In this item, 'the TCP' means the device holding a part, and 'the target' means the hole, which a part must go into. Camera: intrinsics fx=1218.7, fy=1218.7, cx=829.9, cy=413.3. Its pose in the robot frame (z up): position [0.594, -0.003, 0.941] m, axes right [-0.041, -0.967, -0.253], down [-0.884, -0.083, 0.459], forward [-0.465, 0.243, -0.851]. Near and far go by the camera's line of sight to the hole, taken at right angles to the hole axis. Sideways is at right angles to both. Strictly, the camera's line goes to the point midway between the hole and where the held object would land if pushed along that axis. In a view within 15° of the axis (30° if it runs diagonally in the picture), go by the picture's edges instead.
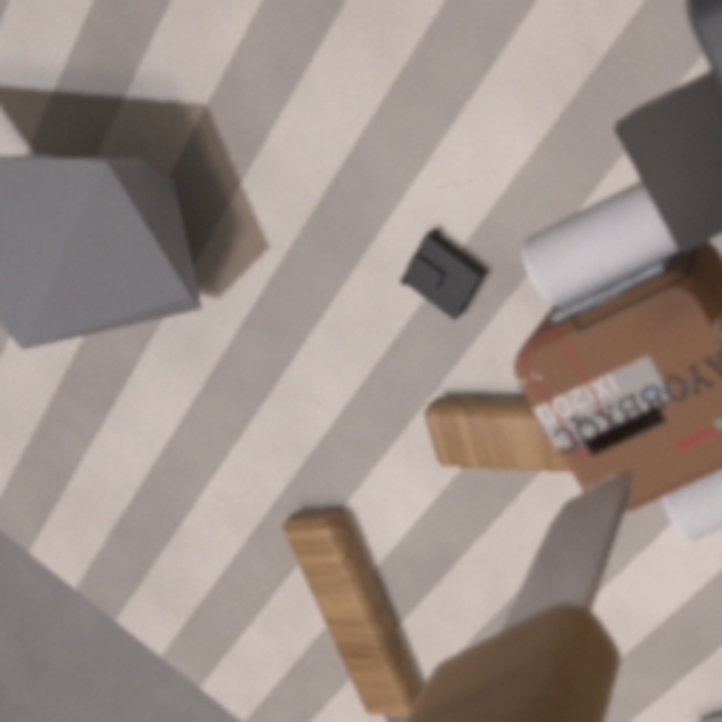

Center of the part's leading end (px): (598, 487)
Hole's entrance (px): (624, 431)
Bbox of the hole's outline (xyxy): [582, 404, 667, 456]
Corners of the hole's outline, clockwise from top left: (582, 440), (657, 404), (667, 421), (592, 456)
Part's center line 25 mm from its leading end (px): (569, 561)
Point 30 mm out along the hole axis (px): (597, 500)
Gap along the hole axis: 28.8 mm
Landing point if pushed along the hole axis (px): (624, 421)
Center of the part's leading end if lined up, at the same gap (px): (598, 497)
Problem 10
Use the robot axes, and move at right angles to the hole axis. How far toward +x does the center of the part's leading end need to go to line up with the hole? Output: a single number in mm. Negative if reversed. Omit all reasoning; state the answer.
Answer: -1.7
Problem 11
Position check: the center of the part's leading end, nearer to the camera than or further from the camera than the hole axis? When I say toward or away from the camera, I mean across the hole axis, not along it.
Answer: Nearer
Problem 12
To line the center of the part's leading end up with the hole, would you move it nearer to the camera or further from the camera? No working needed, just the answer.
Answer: Further
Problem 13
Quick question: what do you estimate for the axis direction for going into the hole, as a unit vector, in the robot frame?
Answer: [-0.14, 0.28, -0.95]
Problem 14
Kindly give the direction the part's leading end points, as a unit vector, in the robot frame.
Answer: [-0.14, 0.28, -0.95]
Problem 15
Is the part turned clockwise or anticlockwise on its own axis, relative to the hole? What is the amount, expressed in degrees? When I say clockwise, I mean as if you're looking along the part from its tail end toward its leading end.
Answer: 2 degrees anticlockwise
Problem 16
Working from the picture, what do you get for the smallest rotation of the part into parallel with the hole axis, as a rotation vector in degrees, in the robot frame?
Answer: [0, 0, 0]
